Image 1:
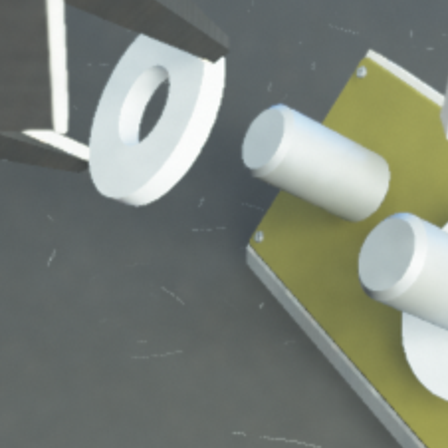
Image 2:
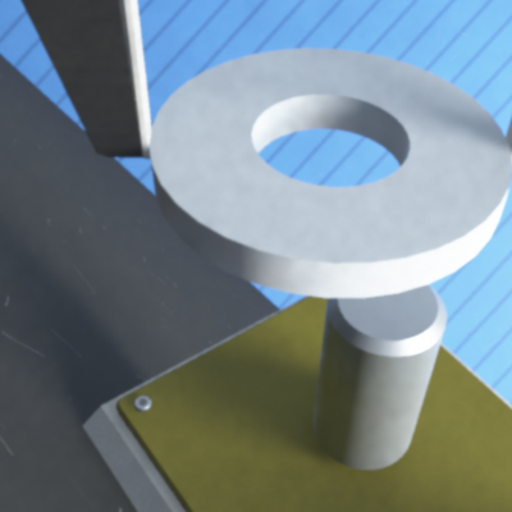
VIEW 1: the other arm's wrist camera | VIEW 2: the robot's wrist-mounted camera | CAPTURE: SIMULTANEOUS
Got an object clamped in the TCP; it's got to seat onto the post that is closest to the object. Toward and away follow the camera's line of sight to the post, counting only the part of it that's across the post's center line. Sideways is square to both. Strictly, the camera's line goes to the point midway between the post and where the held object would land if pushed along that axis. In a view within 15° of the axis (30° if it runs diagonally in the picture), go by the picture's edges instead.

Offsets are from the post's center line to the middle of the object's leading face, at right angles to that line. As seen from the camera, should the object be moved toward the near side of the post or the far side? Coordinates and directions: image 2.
near

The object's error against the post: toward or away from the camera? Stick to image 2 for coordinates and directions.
Away

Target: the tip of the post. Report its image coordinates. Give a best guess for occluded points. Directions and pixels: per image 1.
(263, 138)

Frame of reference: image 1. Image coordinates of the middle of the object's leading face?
(162, 114)

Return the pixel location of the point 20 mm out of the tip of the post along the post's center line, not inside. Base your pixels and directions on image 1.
(212, 113)

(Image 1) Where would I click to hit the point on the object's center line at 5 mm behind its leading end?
(149, 108)

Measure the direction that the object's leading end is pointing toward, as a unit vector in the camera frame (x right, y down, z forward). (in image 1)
[0.78, 0.29, 0.56]

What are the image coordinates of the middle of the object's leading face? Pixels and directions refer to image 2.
(327, 172)

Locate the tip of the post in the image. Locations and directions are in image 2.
(388, 301)

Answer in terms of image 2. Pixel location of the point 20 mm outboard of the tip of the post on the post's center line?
(404, 224)

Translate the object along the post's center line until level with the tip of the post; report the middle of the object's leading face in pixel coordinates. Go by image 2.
(316, 286)

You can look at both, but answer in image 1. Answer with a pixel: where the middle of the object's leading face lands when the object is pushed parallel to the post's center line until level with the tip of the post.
(233, 148)

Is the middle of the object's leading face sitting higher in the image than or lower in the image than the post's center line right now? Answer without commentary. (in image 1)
lower

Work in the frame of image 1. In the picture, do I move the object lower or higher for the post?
Move it higher in the picture.
